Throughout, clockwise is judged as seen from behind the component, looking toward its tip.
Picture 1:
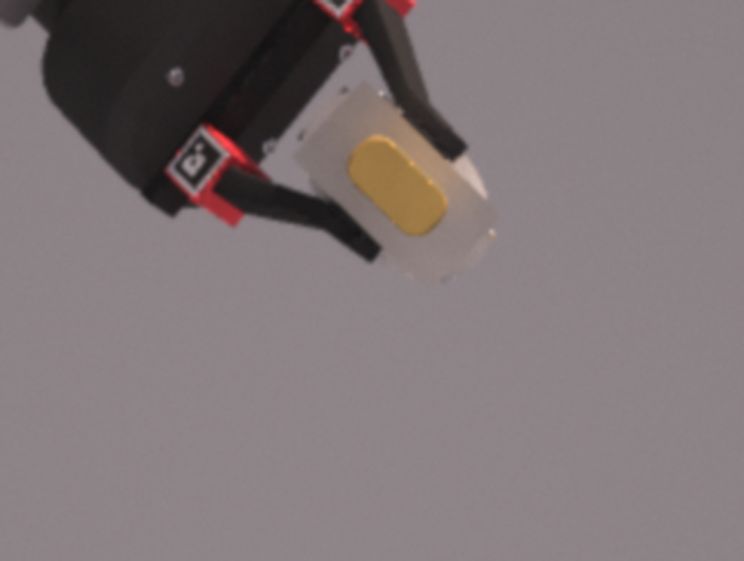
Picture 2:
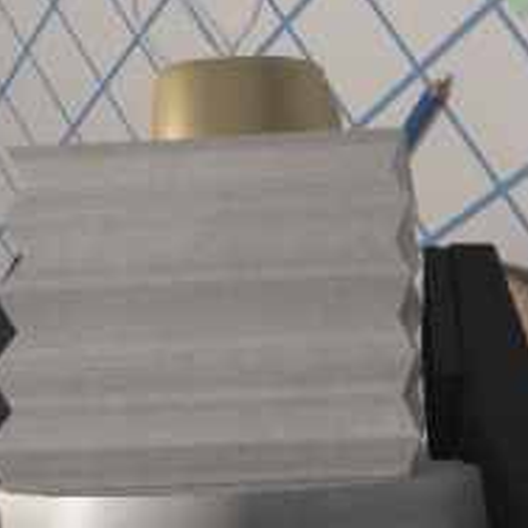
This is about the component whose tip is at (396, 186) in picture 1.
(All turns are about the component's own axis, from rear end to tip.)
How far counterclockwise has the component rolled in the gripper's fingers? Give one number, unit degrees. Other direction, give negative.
4
